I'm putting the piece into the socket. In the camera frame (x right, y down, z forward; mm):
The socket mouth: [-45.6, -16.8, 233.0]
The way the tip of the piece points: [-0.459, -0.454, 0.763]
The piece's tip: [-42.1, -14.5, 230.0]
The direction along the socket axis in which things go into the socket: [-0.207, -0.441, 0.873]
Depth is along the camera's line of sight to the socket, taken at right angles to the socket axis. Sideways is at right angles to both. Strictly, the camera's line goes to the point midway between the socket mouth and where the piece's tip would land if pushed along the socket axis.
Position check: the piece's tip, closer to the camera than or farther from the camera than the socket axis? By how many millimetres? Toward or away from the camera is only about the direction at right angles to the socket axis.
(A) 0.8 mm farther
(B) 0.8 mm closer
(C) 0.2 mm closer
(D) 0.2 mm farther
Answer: A
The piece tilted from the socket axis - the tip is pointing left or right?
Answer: Left
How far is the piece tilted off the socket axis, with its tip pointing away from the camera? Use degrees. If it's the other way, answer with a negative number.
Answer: -3.9
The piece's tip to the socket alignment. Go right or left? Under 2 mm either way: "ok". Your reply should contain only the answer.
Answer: Left
